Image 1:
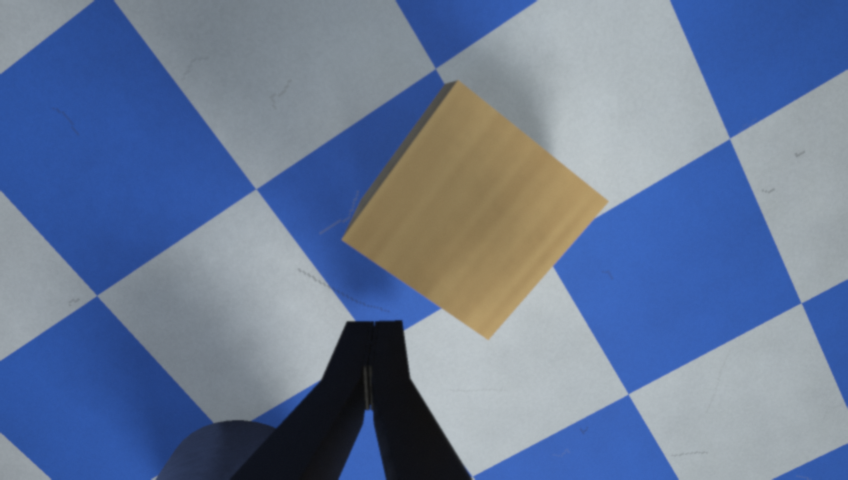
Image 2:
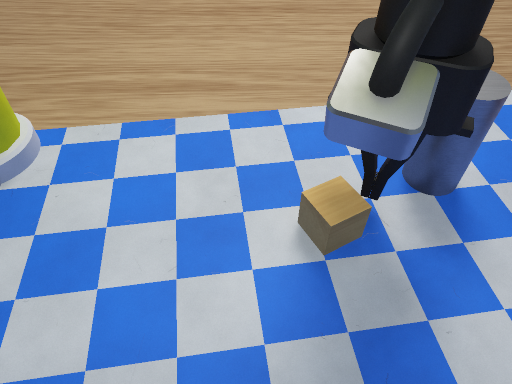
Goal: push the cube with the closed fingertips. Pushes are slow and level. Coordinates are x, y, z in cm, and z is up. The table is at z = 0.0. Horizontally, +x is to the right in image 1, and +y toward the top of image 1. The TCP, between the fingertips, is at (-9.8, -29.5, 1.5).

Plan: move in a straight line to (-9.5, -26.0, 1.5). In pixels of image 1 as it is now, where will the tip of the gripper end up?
(385, 199)

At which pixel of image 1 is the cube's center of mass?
(464, 200)

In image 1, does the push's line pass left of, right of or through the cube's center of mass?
Left of it

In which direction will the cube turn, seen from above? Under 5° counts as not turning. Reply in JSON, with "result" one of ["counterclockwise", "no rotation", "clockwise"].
{"result": "clockwise"}

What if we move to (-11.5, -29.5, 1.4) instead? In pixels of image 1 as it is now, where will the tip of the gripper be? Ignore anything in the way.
(305, 338)

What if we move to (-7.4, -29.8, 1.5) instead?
(474, 351)

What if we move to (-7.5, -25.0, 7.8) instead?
(559, 235)

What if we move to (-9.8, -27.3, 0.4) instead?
(376, 242)
